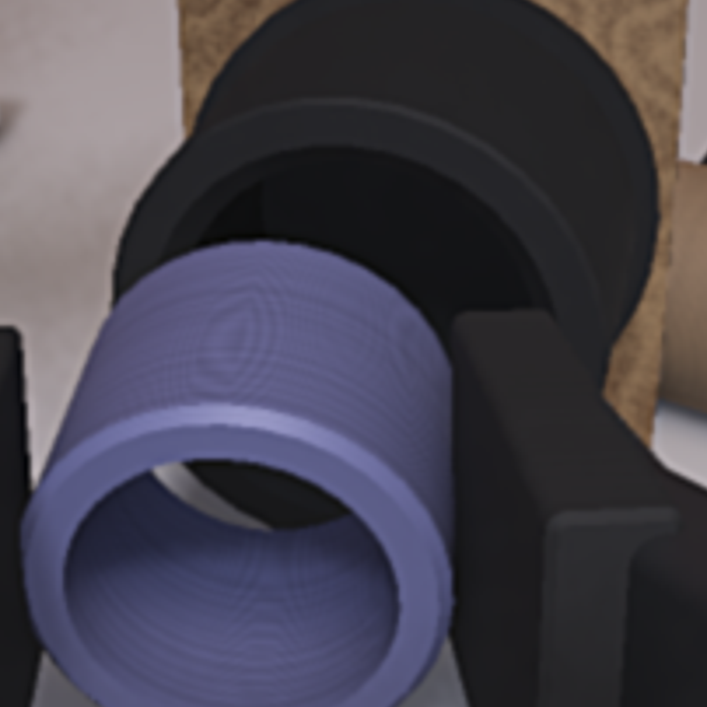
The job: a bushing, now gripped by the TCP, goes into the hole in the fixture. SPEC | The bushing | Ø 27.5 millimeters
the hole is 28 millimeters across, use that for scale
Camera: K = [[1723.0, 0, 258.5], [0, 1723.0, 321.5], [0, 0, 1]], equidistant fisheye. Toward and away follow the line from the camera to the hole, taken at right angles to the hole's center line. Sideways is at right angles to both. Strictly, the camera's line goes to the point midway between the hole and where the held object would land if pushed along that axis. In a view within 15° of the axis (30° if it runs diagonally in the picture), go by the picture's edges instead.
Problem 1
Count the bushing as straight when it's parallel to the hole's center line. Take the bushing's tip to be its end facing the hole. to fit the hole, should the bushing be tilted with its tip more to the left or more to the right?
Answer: right
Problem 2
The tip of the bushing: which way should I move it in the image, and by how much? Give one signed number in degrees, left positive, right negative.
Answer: -9°
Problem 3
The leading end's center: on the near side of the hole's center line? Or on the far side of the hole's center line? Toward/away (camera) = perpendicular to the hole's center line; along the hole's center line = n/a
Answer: far side
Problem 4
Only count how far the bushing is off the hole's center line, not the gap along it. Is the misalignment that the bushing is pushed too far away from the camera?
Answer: Yes
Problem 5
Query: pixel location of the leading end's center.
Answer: [269, 412]
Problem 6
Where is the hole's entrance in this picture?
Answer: [350, 342]
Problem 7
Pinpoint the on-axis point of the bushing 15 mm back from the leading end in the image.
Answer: [244, 531]
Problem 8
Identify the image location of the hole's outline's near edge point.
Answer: [429, 195]
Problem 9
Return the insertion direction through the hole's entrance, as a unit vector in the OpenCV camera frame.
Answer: [0.27, -0.45, 0.85]
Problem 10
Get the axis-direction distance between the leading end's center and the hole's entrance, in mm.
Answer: 8.6 mm
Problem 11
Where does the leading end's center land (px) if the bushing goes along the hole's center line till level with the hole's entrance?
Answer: [299, 357]
